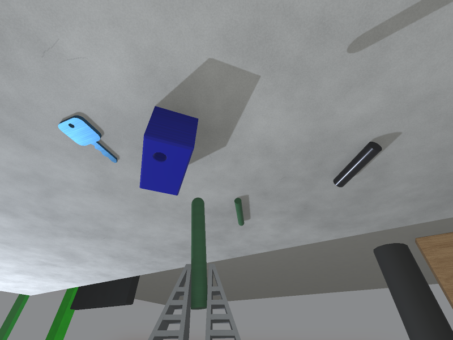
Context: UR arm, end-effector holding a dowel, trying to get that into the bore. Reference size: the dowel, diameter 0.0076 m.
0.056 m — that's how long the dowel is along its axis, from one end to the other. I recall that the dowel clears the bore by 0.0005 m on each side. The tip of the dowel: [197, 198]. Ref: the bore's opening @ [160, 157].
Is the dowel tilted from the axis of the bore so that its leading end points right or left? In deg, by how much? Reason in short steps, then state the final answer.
Leading end at [197, 198]
50 mm back along its center line: [199, 292]
If it were straight, that would be at [187, 292]
The difference has a component of 11.5 px right
At about 2.19 px/mm, that's 11.5 / 2.19 = 5.3 mm
Its tail end leans asin(5.3 / 50) = 6° that way, so its leading end points left
Answer: left, 6 degrees
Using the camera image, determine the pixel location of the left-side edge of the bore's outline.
[153, 156]
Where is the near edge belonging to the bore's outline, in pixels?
[160, 152]
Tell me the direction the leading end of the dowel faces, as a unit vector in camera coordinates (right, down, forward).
[-0.08, -0.78, 0.62]
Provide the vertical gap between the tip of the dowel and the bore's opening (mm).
26.6 mm
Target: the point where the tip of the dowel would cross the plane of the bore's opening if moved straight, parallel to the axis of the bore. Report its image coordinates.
[201, 165]
